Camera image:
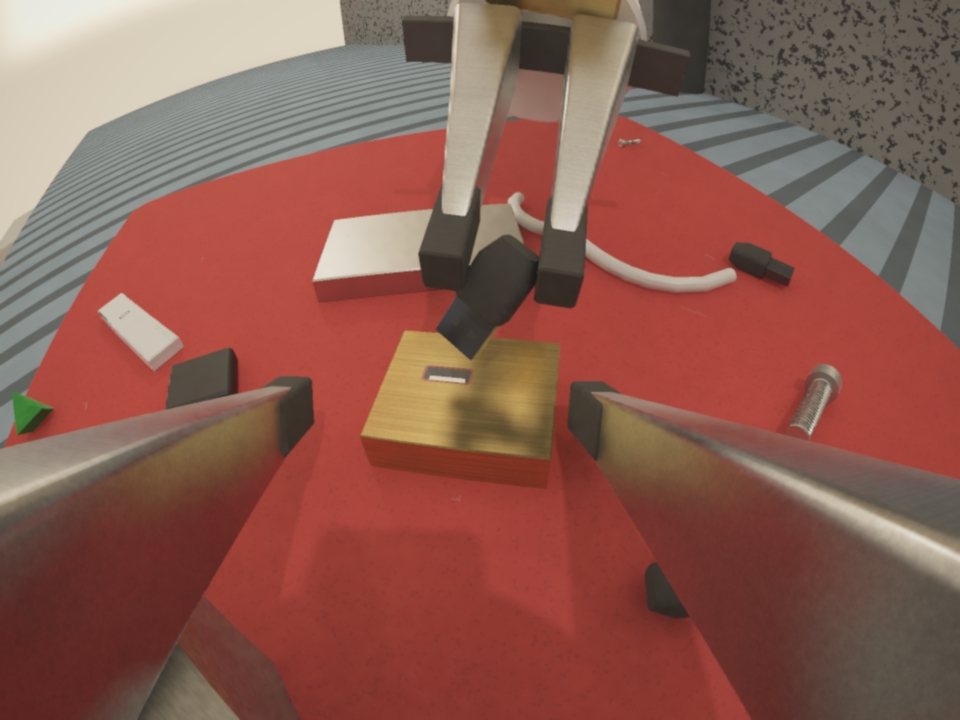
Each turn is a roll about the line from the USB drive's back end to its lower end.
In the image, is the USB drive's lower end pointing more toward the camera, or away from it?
Away
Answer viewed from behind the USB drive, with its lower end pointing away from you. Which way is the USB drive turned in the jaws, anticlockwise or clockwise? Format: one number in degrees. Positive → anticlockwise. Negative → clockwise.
-20.0
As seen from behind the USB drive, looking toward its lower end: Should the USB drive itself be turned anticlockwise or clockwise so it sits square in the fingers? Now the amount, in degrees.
20.0° anticlockwise
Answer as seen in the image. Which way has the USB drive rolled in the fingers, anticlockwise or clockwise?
Clockwise
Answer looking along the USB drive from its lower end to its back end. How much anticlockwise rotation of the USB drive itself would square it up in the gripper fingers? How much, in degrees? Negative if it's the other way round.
-20.0
